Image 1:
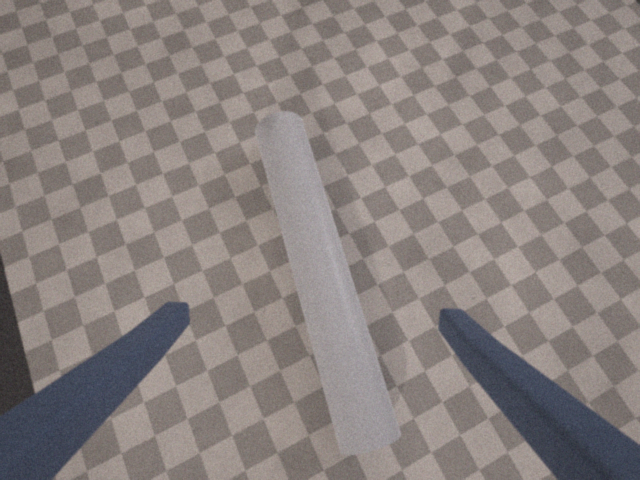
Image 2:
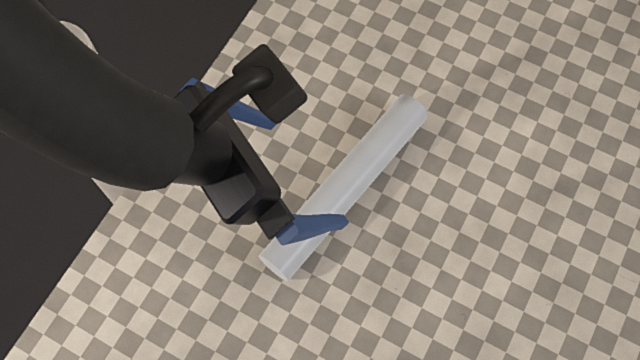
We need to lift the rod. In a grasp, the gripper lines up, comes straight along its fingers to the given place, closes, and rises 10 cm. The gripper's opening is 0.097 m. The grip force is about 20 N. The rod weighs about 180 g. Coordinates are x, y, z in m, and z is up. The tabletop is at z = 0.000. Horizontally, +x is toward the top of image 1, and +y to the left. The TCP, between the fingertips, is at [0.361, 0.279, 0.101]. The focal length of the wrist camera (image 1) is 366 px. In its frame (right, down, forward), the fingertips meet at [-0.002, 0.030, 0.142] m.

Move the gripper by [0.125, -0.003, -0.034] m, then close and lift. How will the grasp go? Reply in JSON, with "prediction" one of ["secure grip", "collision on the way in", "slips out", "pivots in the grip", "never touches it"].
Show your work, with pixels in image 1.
Open fingertips: [237, 101] and [403, 106]
Their height above the table: 0.067 m
Way in: clear.
Between the pads: nothing. They close 0.034 m short of it.
Answer: {"prediction": "never touches it"}
